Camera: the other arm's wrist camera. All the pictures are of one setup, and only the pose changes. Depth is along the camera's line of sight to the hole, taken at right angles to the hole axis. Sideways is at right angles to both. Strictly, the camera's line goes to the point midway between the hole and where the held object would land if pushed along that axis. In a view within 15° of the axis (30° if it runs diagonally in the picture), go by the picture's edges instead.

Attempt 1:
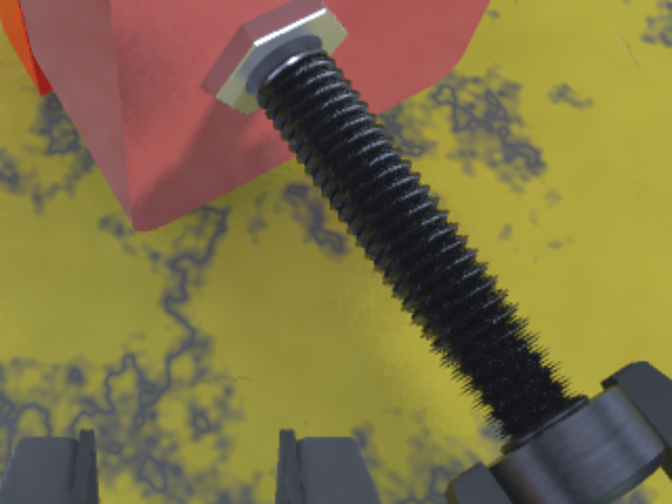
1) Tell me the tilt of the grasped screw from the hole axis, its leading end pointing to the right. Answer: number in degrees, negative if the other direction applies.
0
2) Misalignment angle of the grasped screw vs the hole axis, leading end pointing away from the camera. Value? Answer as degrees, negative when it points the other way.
0
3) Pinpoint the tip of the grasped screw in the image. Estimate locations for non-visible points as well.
(290, 75)
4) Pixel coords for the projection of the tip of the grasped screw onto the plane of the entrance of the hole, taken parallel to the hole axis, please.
(284, 66)
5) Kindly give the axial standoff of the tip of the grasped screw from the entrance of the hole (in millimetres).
2

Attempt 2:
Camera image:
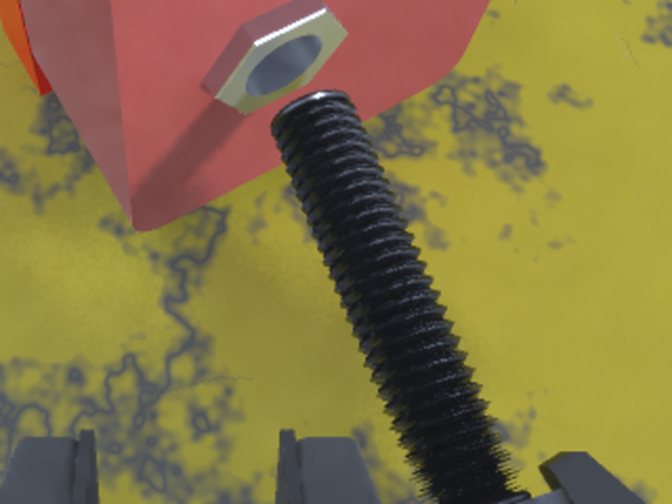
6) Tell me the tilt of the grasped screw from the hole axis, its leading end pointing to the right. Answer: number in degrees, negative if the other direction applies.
+11
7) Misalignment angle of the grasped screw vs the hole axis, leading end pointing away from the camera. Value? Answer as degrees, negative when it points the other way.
+6
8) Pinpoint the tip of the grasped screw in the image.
(309, 112)
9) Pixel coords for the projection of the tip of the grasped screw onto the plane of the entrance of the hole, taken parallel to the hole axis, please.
(282, 75)
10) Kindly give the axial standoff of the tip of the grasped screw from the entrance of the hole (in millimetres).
9

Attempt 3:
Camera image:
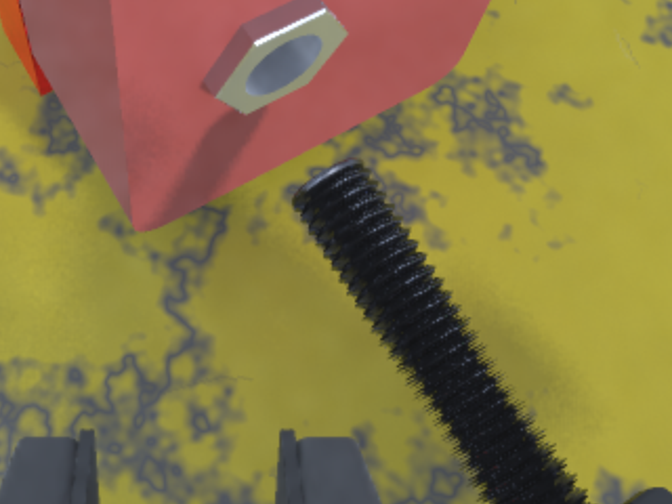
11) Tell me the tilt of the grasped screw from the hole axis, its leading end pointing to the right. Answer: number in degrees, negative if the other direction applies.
+2
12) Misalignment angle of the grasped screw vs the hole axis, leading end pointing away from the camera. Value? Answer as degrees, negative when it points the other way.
-1
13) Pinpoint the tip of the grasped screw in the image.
(326, 181)
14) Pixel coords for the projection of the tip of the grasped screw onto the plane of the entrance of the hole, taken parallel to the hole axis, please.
(270, 102)
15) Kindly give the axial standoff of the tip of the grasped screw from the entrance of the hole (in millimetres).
19

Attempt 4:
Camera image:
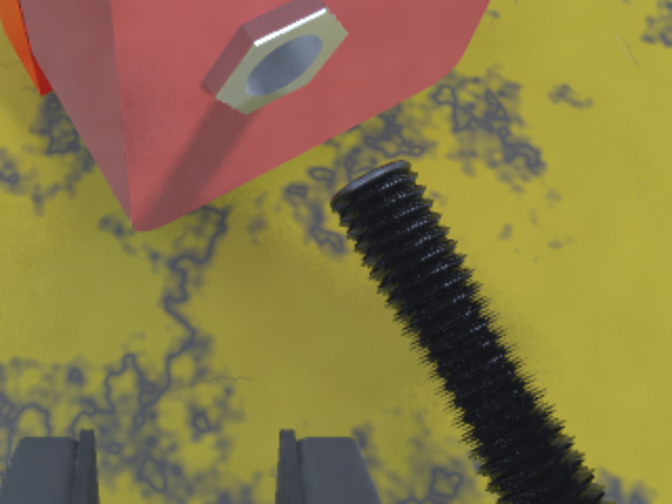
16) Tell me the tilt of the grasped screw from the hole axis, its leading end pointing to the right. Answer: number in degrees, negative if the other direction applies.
+6
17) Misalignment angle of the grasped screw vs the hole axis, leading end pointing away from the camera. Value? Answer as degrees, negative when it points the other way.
-3
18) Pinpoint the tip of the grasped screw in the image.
(368, 182)
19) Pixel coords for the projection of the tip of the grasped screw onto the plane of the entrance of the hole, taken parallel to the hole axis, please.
(284, 65)
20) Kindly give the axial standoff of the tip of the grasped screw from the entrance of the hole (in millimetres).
27

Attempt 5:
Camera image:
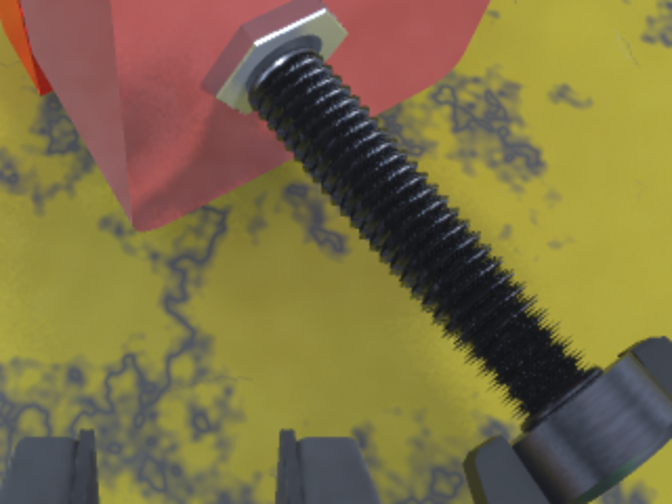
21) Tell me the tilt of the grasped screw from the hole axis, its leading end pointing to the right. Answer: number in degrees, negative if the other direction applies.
-5
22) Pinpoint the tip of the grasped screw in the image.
(280, 75)
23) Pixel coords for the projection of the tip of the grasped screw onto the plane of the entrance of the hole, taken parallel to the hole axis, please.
(278, 72)
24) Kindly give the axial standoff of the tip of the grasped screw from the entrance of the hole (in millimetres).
1

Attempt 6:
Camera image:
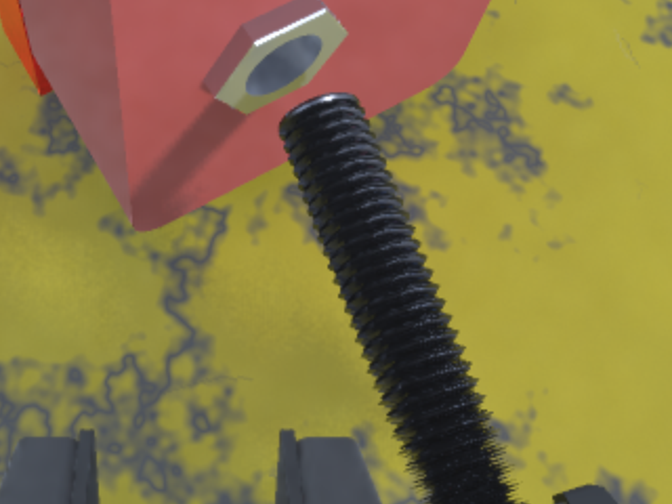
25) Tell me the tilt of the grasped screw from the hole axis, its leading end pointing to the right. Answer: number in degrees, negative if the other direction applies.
+13
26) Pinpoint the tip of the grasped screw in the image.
(318, 114)
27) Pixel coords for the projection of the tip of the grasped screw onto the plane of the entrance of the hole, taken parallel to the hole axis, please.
(286, 70)
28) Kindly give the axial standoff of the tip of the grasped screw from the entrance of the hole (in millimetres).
10

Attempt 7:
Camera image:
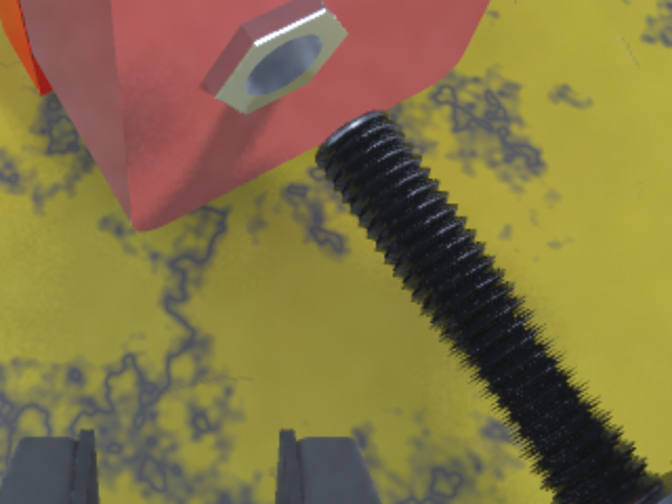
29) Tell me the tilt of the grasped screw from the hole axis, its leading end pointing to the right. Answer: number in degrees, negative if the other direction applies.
+1
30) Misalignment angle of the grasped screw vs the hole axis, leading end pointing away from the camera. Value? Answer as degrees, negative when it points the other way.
-1
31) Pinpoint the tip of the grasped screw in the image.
(349, 135)
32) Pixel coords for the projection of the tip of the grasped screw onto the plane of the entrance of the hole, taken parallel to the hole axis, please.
(298, 66)
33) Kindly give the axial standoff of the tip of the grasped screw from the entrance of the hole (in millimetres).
17

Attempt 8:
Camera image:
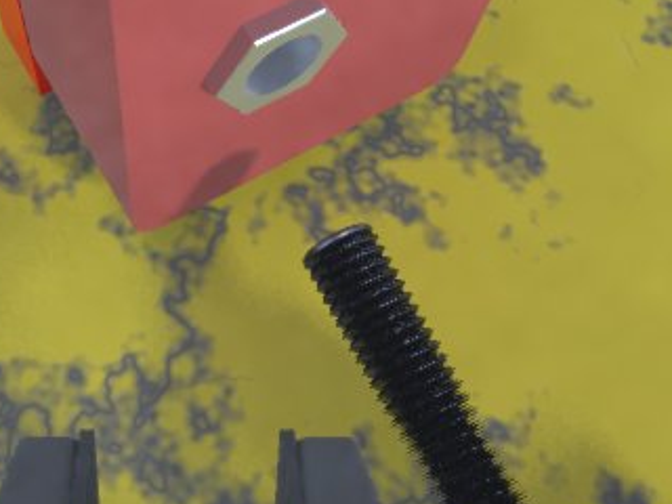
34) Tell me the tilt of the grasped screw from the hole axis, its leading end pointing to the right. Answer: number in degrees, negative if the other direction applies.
+5
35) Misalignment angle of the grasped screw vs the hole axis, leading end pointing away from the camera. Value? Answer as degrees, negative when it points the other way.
+2
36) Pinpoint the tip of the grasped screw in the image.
(336, 243)
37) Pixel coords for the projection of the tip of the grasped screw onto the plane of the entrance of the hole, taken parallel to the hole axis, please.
(266, 142)
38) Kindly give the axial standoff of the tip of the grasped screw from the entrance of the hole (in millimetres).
26
